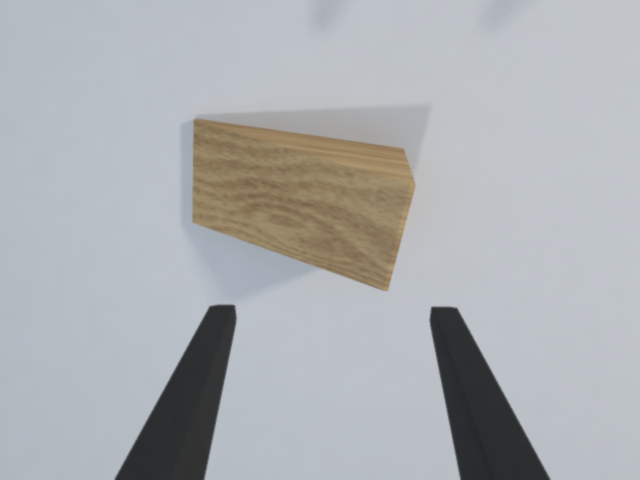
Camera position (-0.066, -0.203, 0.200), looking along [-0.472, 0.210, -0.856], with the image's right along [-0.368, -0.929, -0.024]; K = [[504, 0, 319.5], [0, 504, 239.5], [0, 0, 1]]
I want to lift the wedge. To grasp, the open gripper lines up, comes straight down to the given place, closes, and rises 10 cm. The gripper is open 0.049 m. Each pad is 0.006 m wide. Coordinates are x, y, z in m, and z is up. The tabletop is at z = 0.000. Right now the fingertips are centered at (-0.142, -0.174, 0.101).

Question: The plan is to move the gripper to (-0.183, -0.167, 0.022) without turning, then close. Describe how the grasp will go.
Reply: It slips out as the fingers close.

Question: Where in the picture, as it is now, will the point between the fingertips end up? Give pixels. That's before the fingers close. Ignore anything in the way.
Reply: (354, 271)

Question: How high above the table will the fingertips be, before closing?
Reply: 0.022 m
